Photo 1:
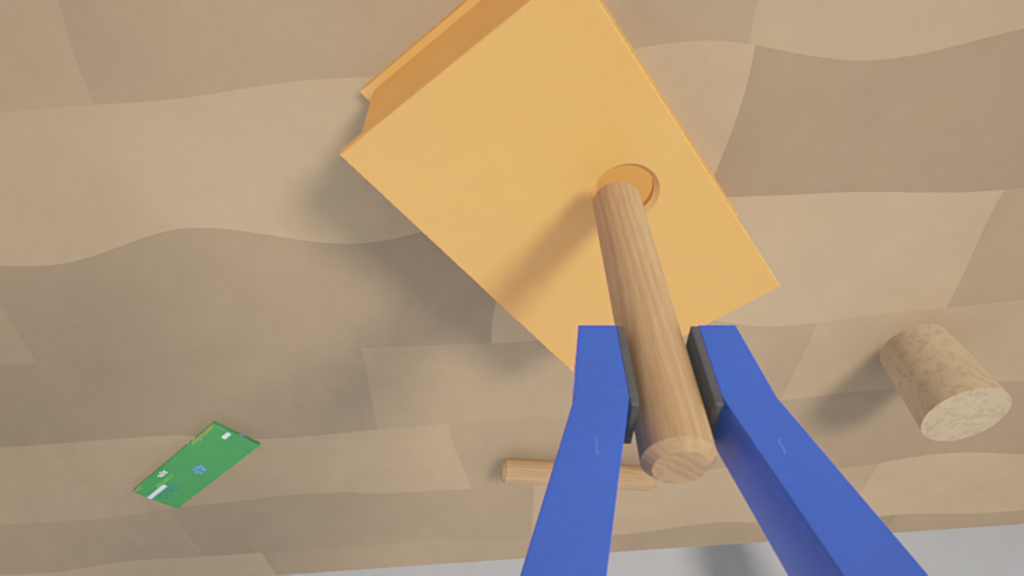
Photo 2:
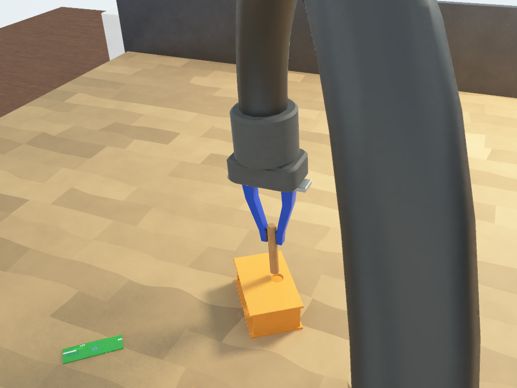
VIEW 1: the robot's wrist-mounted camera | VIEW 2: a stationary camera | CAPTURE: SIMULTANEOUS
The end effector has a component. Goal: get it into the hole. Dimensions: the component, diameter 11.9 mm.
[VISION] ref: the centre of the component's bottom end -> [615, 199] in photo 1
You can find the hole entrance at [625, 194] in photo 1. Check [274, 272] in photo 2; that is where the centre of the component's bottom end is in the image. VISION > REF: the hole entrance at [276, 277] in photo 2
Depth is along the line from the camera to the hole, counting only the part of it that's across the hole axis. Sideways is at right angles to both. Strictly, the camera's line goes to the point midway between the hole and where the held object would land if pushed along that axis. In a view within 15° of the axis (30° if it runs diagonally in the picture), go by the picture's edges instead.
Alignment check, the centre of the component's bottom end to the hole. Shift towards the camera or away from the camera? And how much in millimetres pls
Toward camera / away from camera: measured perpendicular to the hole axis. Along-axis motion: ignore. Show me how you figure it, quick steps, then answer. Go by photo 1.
Photo 1: tip at [615, 199], hole at [625, 194]
Photo 2: tip at [274, 272], hole at [276, 277]
Let g be the gap along the axis, d the offset away from photo 1's camera, and s the offset to the right in photo 1
s ≈ -2.7 mm
In photo 1 it looks 0.3 mm out along the axis: 0.56 g + 0.83 d + 0.01 s = 0.3
In photo 2 it looks 7.4 mm out along the axis: 0.73 g - 0.68 d - 0.01 s = 7.4
Solving: g = 6.4 mm, d = -3.9 mm
So: 3.9 mm away
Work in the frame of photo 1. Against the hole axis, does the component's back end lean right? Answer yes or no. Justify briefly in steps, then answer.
Tip at [615, 199]
50 mm back along its center line: [650, 343]
If it were straight, that would be at [664, 342]
The difference has a component of 13.3 px left
At about 5.46 px/mm, that's 13.3 / 5.46 = 2.4 mm
Its back end leans asin(2.4 / 50) = 3° that way, so its tip points right
So: no
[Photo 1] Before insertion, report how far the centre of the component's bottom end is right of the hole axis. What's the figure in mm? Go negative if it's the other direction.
-2.7
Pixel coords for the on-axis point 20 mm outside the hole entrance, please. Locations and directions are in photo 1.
[642, 239]
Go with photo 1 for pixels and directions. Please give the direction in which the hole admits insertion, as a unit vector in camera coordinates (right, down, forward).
[-0.05, -0.64, 0.77]
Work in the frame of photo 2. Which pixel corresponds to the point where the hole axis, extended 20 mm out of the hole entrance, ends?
[276, 266]
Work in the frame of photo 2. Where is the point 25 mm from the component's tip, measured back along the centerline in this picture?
[273, 257]
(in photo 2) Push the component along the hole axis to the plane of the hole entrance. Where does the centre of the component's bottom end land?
[274, 275]
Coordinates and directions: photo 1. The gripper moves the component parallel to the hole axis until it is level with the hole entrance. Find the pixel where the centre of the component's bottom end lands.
[611, 185]
